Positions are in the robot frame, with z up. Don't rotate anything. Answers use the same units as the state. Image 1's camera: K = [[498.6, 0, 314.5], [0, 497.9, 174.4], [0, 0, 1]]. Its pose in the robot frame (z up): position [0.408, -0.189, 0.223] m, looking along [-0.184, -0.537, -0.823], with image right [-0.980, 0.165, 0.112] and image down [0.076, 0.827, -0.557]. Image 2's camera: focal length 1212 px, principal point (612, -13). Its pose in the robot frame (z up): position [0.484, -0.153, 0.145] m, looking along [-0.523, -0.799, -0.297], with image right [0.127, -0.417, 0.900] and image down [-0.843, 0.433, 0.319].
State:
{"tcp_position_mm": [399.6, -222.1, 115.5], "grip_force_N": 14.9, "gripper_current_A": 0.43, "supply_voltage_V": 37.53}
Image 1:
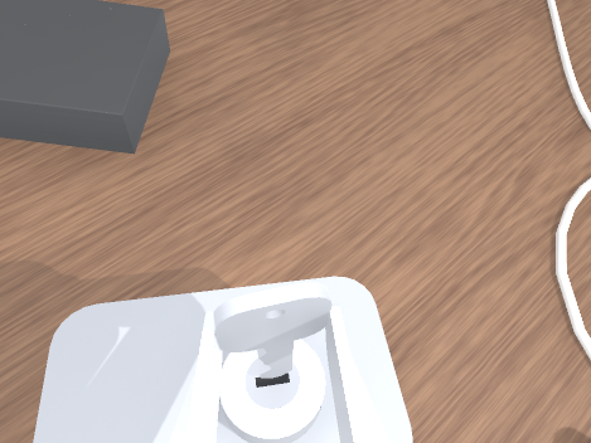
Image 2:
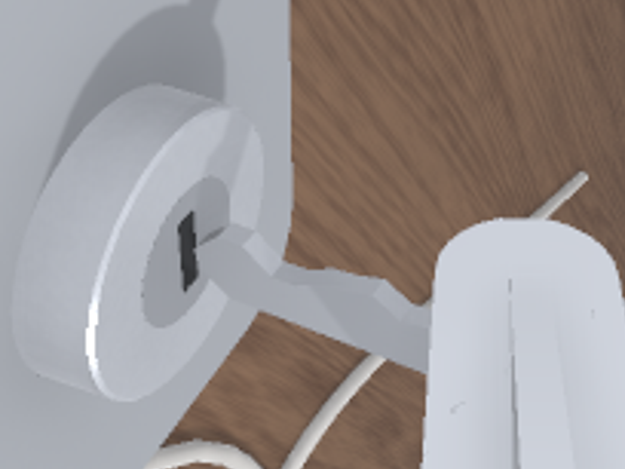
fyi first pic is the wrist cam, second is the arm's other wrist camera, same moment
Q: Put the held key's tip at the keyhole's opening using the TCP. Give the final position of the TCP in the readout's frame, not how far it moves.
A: [400.6, -220.5, 115.1]
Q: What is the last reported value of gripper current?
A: 0.43 A
